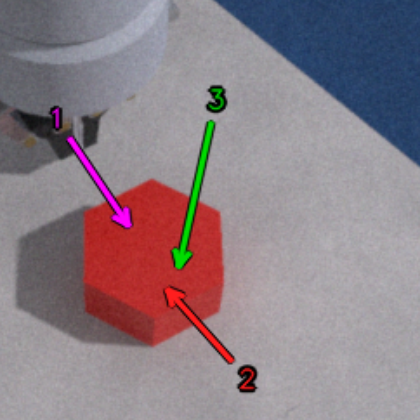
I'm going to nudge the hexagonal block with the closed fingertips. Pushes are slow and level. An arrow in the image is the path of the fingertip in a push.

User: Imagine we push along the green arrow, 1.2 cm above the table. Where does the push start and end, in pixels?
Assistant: From (211, 123) to (179, 265)

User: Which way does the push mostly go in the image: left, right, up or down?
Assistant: down

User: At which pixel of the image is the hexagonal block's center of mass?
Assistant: (152, 262)

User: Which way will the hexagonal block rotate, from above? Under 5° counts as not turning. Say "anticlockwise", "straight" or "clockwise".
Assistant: clockwise
